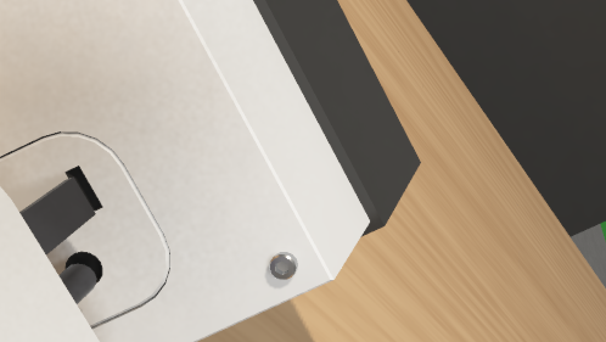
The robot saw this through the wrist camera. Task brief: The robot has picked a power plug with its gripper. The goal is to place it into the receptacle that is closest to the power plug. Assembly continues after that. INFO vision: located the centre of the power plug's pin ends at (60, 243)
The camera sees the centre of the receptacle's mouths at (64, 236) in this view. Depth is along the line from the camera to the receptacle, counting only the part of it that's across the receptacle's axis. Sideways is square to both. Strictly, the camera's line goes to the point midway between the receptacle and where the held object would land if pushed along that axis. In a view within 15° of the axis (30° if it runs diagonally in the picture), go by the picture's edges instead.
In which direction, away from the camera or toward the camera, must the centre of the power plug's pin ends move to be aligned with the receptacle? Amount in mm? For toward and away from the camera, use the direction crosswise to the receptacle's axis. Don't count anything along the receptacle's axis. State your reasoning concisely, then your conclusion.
Tip at (60, 243), receptacle at (64, 236)
Gap along the axis ≈ 5.3 mm
Pushed straight in, it lands at (81, 228)
Its miss has a component of 18.1 px toward the camera
Scale that way ≈ 6.25 px/mm
Offset = 18.1 / 6.25 = 2.9 mm
So: 2.9 mm away
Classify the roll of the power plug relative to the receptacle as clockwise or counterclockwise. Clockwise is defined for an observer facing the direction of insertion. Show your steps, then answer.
Across its tip, its midline runs from (31, 195) to (89, 290)
Matched to the receptacle, that would run from (29, 195) to (91, 289)
So it's rolled about 2° clockwise
So: clockwise
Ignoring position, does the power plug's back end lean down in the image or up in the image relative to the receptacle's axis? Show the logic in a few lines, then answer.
Tip at (60, 243)
10 mm back along its center line: (19, 277)
If it were straight, that would be at (16, 273)
The difference has a component of 4.6 px down in the image
At about 7.56 px/mm, that's 4.6 / 7.56 = 0.6 mm
Its back end leans asin(0.6 / 10) = 3° that way, so its tip points up in the image
So: down
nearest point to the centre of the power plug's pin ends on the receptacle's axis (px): (43, 250)
